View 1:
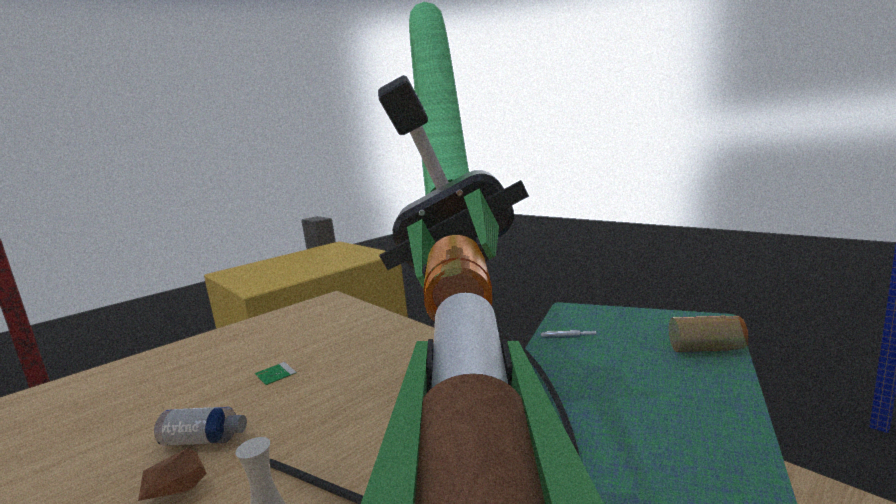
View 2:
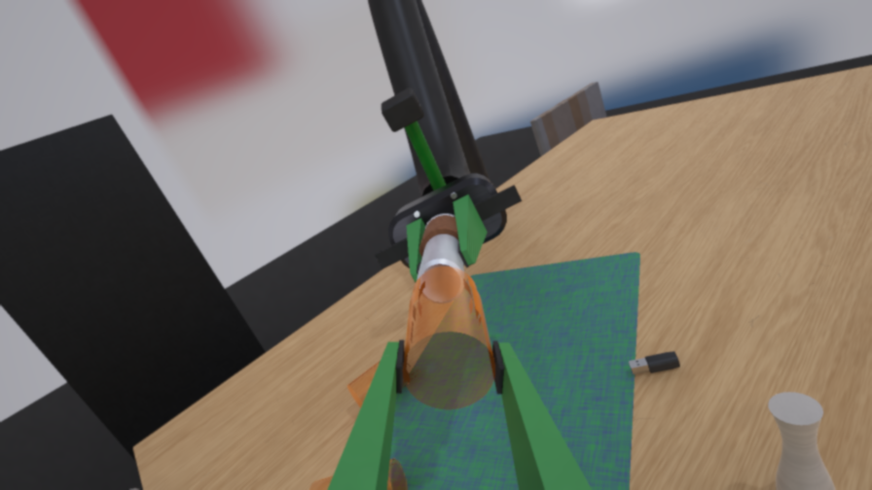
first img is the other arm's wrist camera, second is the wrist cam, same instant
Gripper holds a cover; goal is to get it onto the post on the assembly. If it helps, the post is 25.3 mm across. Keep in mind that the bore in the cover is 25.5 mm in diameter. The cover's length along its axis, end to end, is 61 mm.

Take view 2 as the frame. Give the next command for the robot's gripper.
Tilt the cover's rear end 3° left and 5° closer to the camera, pivoting on its leading end. Move the cover 0.27 cm left. Then guide it straight on.

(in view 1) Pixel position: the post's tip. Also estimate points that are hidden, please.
(464, 317)

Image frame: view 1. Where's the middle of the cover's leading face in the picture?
(458, 299)

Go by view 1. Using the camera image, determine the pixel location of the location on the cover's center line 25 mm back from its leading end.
(457, 282)

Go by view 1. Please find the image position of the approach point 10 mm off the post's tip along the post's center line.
(464, 306)

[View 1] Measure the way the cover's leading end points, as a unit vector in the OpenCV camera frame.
[0.00, 0.26, -0.96]

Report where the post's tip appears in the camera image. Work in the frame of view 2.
(440, 282)

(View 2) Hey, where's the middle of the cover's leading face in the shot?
(444, 295)

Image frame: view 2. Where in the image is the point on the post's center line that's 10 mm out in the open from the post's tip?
(439, 289)

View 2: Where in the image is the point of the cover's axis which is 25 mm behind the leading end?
(446, 321)

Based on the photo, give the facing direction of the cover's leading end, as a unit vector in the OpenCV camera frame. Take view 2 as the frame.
[-0.01, -0.35, 0.94]

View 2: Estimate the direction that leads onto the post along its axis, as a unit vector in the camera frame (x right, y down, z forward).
[0.05, -0.25, 0.97]

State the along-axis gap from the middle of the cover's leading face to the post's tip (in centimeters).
1.84

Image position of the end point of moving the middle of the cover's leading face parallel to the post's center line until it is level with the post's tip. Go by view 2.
(445, 283)

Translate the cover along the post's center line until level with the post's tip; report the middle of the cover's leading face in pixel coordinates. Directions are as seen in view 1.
(459, 320)

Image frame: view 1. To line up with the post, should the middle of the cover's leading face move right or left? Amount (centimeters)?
0.25 cm right

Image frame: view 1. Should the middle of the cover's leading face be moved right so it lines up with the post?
yes
